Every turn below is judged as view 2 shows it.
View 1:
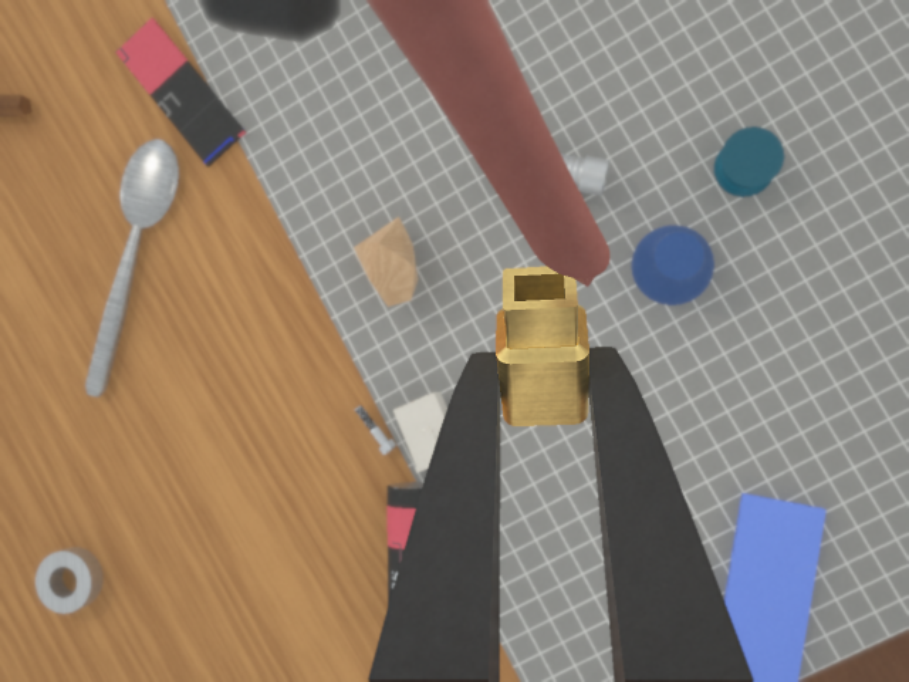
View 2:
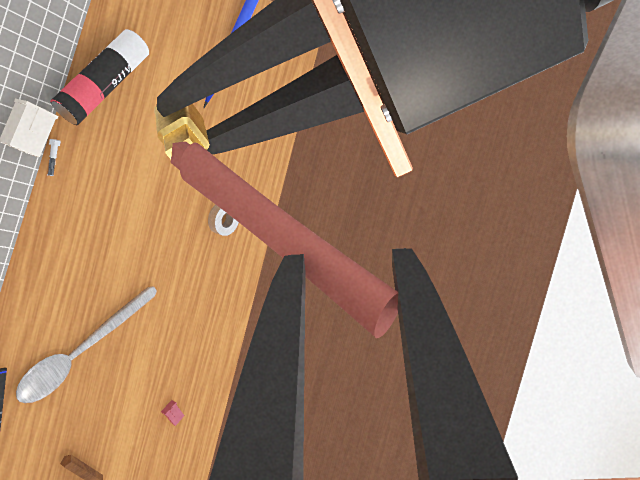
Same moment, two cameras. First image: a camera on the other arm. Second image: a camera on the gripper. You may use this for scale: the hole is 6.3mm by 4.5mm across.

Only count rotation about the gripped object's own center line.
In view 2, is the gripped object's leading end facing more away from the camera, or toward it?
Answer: Away
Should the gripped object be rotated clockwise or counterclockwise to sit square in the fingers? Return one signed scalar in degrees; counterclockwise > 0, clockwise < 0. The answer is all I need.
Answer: 24
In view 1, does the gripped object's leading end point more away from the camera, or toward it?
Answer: Away
